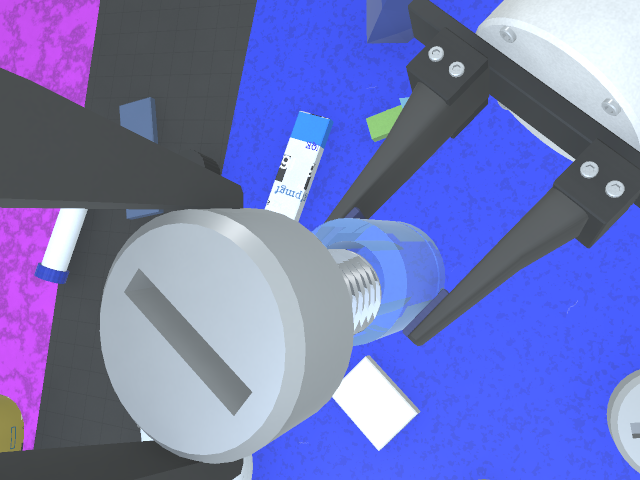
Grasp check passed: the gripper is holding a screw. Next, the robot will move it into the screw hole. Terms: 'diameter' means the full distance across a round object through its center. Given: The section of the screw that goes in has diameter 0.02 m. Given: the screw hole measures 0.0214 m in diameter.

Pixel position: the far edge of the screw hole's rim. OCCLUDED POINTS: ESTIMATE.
(310, 287)
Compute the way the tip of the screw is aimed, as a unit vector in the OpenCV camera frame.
[0.45, -0.05, 0.89]
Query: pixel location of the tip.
(342, 291)
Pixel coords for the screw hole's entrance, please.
(346, 281)
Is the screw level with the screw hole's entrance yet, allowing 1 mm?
No
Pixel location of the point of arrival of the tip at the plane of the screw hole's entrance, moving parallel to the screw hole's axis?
(379, 285)
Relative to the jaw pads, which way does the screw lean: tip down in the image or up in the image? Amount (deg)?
3° up
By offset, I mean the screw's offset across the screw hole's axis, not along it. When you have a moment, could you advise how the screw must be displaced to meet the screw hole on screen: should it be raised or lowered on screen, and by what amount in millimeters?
Raised, 2.2 mm
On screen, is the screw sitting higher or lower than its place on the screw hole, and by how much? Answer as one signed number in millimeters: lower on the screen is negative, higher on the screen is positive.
-2.2 mm
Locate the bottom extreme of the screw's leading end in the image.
(349, 331)
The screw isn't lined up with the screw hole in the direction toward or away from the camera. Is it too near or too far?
Too near
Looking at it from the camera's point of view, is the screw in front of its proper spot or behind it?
front
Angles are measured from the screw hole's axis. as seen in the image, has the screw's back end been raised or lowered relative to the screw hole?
it's been lowered.
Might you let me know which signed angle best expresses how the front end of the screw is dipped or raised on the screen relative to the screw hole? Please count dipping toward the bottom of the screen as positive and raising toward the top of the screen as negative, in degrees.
-3°
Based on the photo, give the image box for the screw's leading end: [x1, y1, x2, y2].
[306, 251, 380, 331]
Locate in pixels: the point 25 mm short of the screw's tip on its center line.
(285, 308)
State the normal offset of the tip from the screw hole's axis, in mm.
9.2
